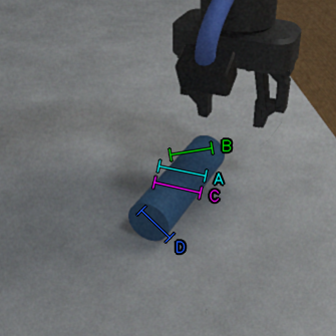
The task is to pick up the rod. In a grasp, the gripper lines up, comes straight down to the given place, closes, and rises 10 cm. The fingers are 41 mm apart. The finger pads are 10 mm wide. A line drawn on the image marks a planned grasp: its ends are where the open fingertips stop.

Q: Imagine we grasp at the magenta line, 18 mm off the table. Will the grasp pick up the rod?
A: Yes.
